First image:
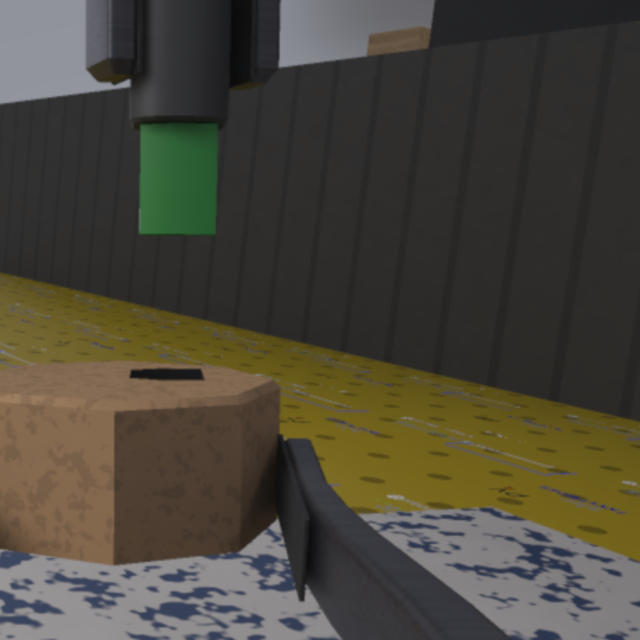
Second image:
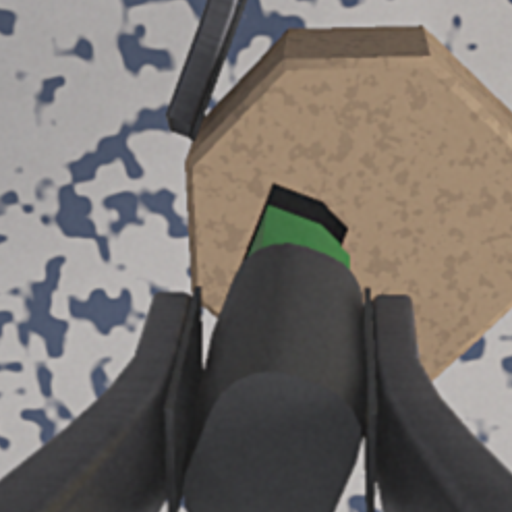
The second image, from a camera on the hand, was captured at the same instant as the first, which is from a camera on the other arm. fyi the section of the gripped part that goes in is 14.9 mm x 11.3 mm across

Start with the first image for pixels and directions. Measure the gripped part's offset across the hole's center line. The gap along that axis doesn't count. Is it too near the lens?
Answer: Yes
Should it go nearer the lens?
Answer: No
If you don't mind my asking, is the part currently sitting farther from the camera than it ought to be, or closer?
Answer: closer
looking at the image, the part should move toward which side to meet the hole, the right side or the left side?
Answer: the left side
